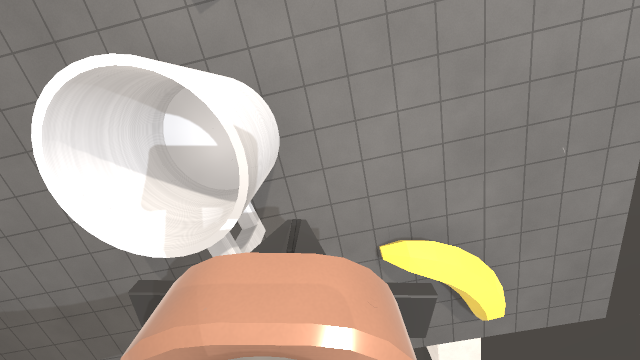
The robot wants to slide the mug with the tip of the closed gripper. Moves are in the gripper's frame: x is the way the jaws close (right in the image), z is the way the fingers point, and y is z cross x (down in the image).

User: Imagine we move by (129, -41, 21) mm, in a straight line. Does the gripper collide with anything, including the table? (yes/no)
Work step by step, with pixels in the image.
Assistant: Path of the gripper's tip: (297, 230) to (539, 147)
Height above the table: 58 mm to 40 mm
Nothing is in the way.
Answer: no

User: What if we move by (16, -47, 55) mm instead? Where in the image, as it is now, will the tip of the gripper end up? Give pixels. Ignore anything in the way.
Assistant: (327, 121)

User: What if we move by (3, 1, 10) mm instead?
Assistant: (303, 220)

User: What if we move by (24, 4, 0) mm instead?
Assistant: (343, 237)

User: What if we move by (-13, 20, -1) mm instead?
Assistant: (273, 262)

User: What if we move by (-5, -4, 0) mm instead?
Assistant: (288, 223)
